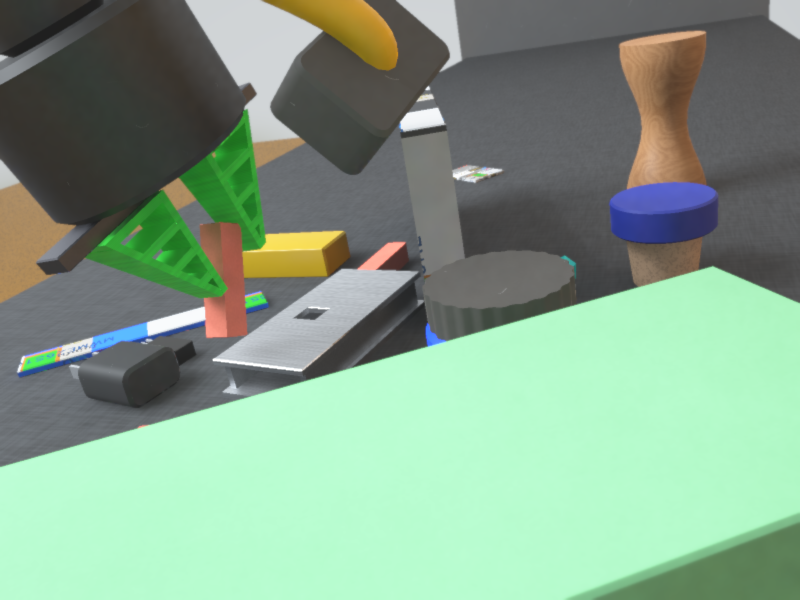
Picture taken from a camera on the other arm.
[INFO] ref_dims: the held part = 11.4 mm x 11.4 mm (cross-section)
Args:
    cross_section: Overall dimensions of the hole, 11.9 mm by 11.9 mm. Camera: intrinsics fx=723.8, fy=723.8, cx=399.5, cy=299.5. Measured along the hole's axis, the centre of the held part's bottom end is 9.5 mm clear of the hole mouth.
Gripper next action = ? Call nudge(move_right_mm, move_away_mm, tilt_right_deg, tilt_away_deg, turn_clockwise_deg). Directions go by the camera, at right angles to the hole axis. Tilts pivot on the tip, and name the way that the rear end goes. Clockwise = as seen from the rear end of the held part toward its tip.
nudge(36.6, 25.3, -11, -19, 0)
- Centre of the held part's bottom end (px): [227, 336]
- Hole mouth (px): [311, 313]
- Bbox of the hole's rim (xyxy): [293, 307, 329, 319]
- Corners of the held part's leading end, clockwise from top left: [206, 337], [226, 335], [247, 335], [227, 337]
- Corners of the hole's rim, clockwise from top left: [293, 318], [308, 307], [329, 308], [314, 319]
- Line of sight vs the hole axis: 68°
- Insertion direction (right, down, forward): [0.16, 0.91, 0.38]
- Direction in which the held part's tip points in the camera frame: [0.06, 1.00, 0.02]
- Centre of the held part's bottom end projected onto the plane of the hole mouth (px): [232, 357]
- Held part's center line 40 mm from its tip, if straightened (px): [200, 243]
